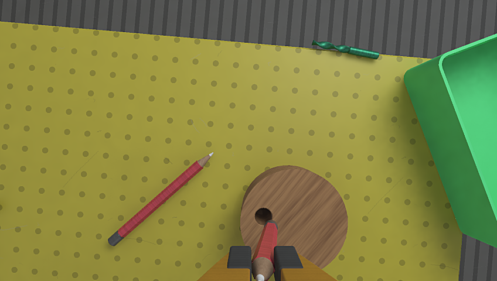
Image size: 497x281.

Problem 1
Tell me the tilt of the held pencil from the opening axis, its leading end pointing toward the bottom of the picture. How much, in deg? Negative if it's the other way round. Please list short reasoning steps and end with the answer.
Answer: Leading end at (271,226)
50 mm back along its center line: (268,238)
If it were straight, that would be at (277,249)
The difference has a component of 11.2 px toward the top of the picture
At about 1.69 px/mm, that's 11.2 / 1.69 = 6.6 mm
Its rear end leans asin(6.6 / 50) = 8° that way, so its leading end points toward the bottom of the picture
So: 8
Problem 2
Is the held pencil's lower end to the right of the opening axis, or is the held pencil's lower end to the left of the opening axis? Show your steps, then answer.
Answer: Leading end at (271,226), opening at (263,216)
Gap along the axis ≈ 35.6 mm
Pushed straight in, it lands at (268,215)
Its miss has a component of 4.7 px right
Scale that way ≈ 1.16 px/mm
Offset = 4.7 / 1.16 = 4.1 mm
So: right
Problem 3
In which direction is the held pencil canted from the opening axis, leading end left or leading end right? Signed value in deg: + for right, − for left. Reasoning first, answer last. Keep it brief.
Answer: Leading end at (271,226)
50 mm back along its center line: (268,238)
If it were straight, that would be at (277,249)
The difference has a component of 8.5 px left
At about 1.7 px/mm, that's 8.5 / 1.7 = 5.0 mm
Its rear end leans asin(5.0 / 50) = 6° that way, so its leading end points right
So: 6
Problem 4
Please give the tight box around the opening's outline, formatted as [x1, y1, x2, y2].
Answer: [254, 208, 272, 225]
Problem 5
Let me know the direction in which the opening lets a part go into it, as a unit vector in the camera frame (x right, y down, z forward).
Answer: [0.00, 0.00, 1.00]
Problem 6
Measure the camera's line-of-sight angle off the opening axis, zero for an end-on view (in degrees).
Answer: 14°
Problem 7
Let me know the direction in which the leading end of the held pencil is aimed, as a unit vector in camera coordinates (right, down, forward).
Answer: [0.10, 0.13, 0.99]
